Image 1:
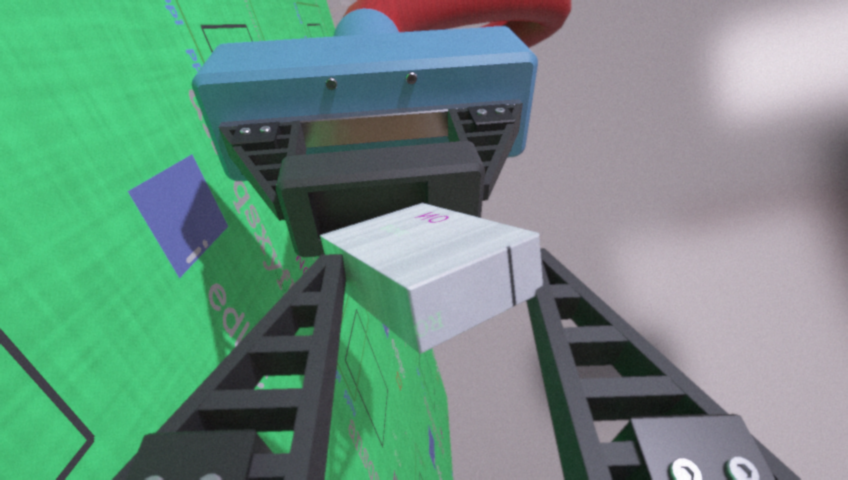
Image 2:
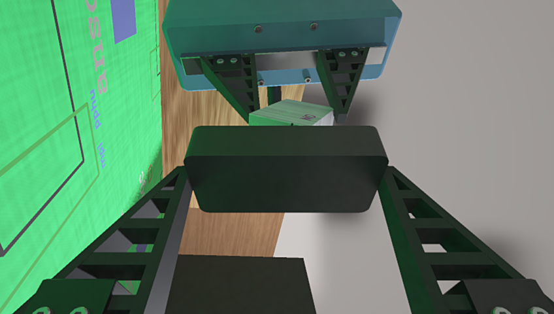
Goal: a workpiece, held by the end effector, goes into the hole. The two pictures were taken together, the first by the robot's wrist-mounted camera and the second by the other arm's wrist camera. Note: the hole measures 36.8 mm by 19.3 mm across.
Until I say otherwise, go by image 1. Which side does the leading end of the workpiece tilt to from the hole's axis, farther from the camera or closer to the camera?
Farther
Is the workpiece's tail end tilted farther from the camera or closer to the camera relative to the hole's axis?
Closer
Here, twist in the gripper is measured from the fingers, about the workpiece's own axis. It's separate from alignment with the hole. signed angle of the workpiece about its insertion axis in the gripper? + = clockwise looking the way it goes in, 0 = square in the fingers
-9°
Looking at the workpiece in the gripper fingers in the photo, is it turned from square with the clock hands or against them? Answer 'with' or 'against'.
against
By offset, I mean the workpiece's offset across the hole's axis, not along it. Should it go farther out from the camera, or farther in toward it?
Farther out from the camera, 6.1 mm.
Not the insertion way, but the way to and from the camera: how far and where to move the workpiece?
6.1 mm farther from the camera
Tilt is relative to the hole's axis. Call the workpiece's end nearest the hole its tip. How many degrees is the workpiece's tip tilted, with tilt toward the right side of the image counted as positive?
-24°
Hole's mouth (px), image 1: (371, 211)
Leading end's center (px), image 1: (378, 240)
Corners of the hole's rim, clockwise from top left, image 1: (307, 192), (428, 181), (429, 229), (318, 240)
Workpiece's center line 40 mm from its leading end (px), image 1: (467, 283)
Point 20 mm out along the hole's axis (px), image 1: (374, 253)
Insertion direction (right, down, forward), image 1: [-0.13, -0.65, 0.75]
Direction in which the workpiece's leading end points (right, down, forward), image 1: [-0.52, -0.20, 0.83]
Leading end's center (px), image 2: (276, 133)
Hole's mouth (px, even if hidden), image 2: (272, 158)
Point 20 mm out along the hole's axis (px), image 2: (273, 125)
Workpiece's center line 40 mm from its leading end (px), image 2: (306, 115)
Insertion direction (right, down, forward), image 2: [0.00, 0.72, -0.69]
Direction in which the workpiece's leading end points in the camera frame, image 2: [-0.43, 0.33, -0.84]
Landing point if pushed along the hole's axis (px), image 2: (276, 168)
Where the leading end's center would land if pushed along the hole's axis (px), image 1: (374, 195)
